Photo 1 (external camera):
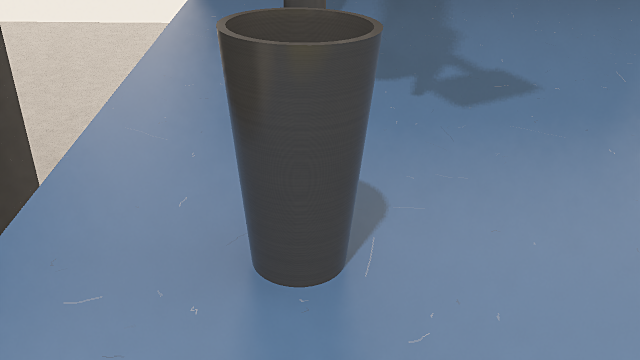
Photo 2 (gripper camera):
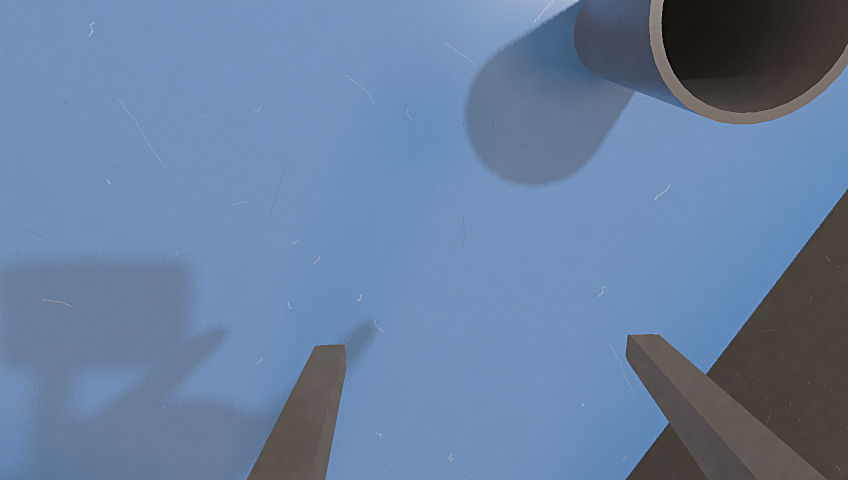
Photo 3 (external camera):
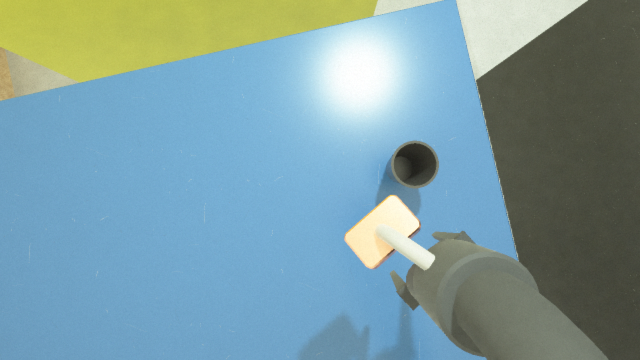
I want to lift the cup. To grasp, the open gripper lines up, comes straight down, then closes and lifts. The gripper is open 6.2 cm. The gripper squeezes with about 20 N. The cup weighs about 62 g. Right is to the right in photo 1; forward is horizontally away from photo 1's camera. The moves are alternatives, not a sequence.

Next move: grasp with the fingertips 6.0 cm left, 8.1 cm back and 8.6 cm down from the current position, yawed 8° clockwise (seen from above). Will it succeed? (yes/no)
no

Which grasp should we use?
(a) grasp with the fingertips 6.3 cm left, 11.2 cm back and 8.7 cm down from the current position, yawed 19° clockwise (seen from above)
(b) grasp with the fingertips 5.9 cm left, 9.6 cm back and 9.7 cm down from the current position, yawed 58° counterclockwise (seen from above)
(a)

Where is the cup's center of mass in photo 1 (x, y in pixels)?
(299, 155)

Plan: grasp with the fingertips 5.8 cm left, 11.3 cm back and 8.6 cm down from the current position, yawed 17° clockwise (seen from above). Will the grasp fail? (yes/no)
no

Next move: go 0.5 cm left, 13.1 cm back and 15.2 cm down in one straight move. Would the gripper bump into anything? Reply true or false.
true

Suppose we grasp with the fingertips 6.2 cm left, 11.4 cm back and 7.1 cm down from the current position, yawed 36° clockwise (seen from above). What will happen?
It's held firmly, and lifts cleanly.

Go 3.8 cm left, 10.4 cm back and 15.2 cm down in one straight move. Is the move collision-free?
No

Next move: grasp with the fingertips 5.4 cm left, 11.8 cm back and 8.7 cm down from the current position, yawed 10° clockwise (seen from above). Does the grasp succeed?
Yes

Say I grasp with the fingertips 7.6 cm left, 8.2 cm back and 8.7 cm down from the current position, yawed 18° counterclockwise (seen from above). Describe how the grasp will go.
The fingers miss it, and close on air.

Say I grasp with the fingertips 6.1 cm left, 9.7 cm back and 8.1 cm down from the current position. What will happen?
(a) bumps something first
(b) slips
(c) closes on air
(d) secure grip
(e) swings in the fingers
a
